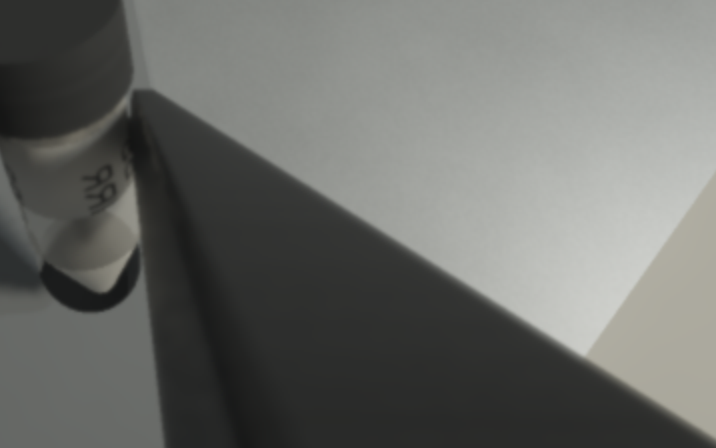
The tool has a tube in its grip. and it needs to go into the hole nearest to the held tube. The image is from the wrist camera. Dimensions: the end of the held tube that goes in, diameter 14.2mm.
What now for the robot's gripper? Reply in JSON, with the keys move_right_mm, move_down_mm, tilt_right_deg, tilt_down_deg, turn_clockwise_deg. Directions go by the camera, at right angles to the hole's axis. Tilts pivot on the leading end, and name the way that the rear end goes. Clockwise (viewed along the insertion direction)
{"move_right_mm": -1.0, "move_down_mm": -4.5, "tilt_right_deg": 11, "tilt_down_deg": 23, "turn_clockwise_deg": 0}
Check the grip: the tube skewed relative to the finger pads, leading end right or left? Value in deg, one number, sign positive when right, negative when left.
11
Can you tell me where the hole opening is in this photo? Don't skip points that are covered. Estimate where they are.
(89,258)
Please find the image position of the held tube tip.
(100,280)
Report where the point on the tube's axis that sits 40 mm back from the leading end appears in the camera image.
(41,47)
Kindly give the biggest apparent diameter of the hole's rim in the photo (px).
106 px
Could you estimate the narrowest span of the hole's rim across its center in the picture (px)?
103 px
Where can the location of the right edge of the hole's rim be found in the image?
(141,258)
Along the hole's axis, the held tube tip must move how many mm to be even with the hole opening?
Hard to tell from nearly end-on: probably 5 to 18 mm. A side view would help.
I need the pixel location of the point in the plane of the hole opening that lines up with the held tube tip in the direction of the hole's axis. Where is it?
(97,291)
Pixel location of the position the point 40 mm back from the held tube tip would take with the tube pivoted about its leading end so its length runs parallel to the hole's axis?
(129,194)
